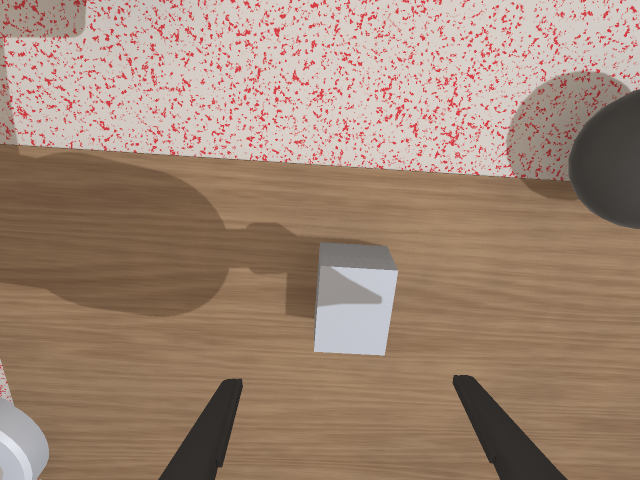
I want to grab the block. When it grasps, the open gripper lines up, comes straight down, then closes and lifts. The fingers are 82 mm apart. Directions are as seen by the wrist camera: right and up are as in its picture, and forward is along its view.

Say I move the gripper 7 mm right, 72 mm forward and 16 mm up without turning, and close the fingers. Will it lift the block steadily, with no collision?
Yes.
